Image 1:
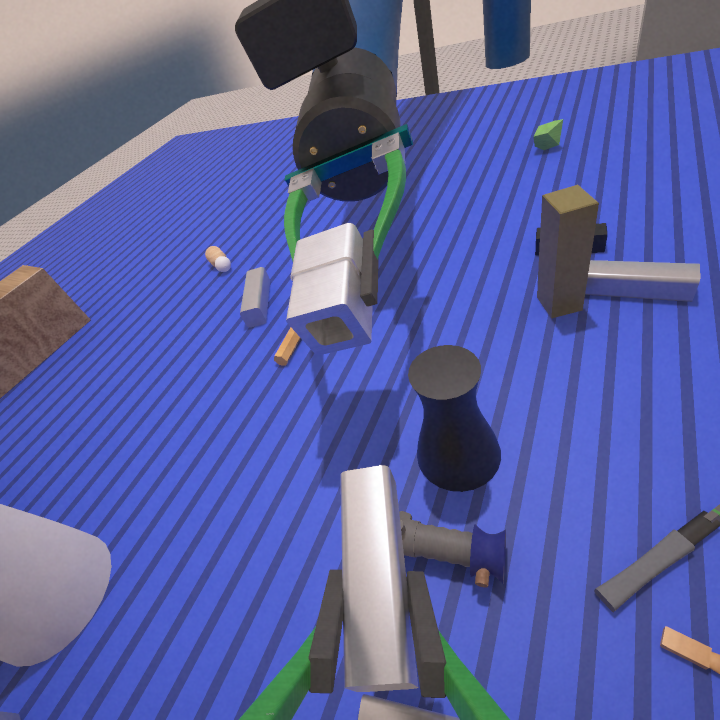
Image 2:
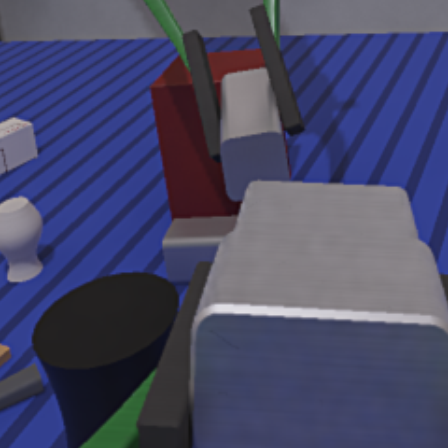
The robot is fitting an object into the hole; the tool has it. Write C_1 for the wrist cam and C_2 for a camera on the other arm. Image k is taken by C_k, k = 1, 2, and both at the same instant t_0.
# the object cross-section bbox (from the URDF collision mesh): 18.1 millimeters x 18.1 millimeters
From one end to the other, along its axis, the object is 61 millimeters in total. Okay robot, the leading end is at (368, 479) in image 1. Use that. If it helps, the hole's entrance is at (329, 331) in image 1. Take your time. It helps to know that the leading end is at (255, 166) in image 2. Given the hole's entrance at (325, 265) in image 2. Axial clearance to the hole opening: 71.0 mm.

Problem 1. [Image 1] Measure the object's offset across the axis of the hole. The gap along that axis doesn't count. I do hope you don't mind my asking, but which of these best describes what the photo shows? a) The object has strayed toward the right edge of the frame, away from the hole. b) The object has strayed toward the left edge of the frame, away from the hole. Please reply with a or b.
a
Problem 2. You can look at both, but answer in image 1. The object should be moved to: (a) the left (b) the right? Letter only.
a
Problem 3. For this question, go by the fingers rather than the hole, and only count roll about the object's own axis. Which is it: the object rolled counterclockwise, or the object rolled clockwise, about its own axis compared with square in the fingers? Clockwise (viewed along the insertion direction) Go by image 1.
counterclockwise
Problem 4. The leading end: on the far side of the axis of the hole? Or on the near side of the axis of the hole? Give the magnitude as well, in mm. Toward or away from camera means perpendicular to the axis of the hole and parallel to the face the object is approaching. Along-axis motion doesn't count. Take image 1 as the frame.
near side, 5.1 mm
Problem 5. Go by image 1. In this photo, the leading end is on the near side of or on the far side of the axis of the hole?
near side
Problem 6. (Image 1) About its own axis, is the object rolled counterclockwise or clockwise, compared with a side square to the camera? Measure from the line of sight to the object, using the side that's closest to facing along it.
counterclockwise
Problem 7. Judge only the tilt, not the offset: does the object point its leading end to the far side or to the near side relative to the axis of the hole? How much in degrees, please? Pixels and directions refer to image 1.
far side, 8.0°
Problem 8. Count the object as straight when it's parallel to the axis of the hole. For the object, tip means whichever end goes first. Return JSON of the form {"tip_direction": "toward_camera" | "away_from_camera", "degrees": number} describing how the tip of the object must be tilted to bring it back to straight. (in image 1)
{"tip_direction": "toward_camera", "degrees": 8.0}
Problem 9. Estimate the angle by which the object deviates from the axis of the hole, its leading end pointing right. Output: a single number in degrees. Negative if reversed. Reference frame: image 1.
-4.5
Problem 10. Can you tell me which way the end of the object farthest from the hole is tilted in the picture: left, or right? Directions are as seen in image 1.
Right
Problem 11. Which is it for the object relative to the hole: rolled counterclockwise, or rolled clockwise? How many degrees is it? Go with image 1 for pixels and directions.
clockwise, 10.1°
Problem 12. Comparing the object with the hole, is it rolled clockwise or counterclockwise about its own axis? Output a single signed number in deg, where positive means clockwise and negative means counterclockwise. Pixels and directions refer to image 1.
10.1
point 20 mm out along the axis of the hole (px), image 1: (326, 367)
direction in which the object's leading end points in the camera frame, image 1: [-0.03, -0.75, 0.66]
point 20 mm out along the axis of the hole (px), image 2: (326, 224)
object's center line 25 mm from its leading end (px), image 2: (252, 133)
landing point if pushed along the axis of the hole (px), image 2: (219, 284)
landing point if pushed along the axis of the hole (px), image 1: (373, 327)
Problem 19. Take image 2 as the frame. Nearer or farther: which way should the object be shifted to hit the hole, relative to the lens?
Nearer
